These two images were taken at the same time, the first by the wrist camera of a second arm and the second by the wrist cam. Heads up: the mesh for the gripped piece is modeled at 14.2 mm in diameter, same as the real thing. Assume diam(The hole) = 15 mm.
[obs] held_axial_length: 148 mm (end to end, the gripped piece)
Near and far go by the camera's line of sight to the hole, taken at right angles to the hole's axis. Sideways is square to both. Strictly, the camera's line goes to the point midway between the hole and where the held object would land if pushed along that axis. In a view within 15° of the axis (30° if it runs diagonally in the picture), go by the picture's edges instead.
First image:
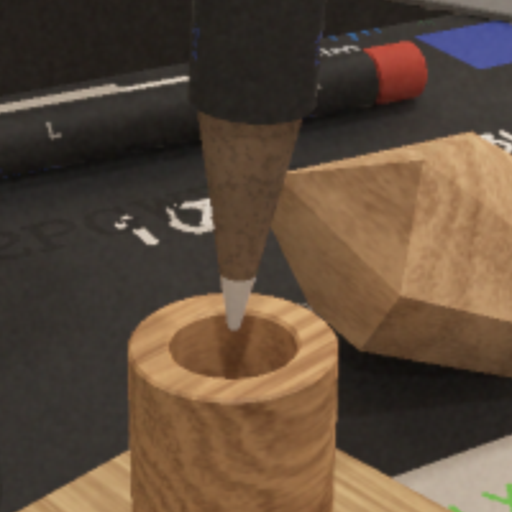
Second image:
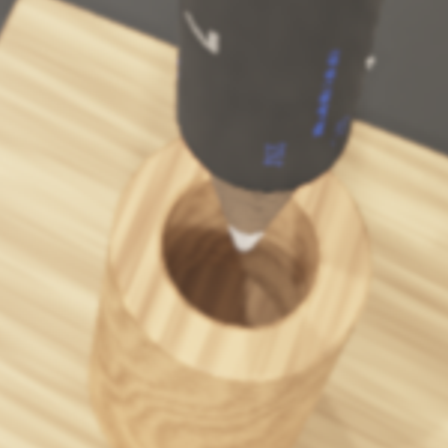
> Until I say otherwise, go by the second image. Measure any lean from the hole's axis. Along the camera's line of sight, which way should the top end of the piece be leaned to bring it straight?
Away from the camera

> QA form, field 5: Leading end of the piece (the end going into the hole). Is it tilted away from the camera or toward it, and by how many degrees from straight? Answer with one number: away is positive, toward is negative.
2°

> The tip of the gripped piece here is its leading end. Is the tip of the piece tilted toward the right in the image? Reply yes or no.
yes

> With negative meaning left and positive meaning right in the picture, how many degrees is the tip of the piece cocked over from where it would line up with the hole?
4°
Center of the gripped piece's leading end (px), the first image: [233, 326]
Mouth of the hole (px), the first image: [233, 342]
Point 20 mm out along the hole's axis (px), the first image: [233, 187]
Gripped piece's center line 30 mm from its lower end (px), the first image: [252, 90]
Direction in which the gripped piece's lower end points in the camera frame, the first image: [-0.08, 0.93, 0.36]
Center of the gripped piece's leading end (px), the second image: [244, 242]
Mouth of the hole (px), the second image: [241, 247]
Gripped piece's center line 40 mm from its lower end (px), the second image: [272, 46]
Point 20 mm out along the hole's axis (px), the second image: [269, 160]
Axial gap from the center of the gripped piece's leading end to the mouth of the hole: 2.0 mm
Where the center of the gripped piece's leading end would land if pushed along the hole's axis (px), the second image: [241, 249]
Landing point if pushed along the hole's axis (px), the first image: [233, 341]
